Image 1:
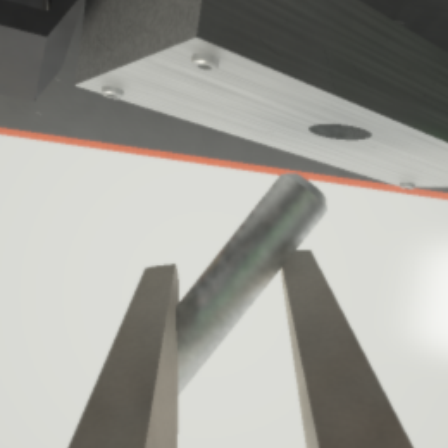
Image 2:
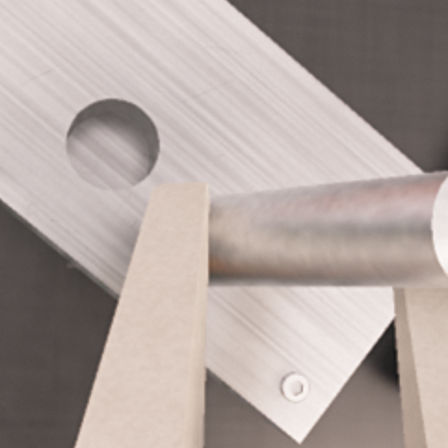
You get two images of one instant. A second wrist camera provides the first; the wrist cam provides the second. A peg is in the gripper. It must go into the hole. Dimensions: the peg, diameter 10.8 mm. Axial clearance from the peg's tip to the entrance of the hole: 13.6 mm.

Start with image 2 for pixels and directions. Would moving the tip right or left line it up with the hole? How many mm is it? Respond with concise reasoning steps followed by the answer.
Tip at (166, 243), hole at (113, 144)
Gap along the axis ≈ 13.6 mm
Pushed straight in, it lands at (154, 248)
Its miss has a component of 42.3 px right
Scale that way ≈ 7.25 px/mm
Offset = 42.3 / 7.25 = 5.8 mm
Answer: 5.8 mm left
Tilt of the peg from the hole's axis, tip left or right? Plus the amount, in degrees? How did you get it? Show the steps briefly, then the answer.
Tip at (166, 243)
30 mm back along its center line: (343, 234)
If it were straight, that would be at (205, 228)
The difference has a component of 147.3 px right
At about 9.81 px/mm, that's 147.3 / 9.81 = 15.0 mm
Its back end leans asin(15.0 / 30) = 30° that way, so its tip points left
Answer: 30° left
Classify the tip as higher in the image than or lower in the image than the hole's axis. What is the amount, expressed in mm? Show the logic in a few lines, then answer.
Tip at (166, 243), hole at (113, 144)
Gap along the axis ≈ 13.6 mm
Pushed straight in, it lands at (154, 248)
Its miss has a component of 102.7 px toward the bottom of the picture
Scale that way ≈ 7.19 px/mm
Offset = 102.7 / 7.19 = 14.3 mm
Answer: 14.3 mm lower
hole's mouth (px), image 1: (339, 132)
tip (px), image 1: (309, 186)
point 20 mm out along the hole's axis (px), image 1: (324, 229)
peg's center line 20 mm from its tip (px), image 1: (240, 272)
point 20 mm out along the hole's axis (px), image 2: (125, 120)
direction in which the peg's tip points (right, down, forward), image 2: [-0.67, 0.07, 0.74]
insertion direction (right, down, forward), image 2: [-0.21, 0.09, 0.97]
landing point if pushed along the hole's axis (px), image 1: (321, 110)
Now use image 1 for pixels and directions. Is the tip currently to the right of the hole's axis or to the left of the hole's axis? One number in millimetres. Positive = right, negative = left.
-4.1
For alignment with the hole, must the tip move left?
no
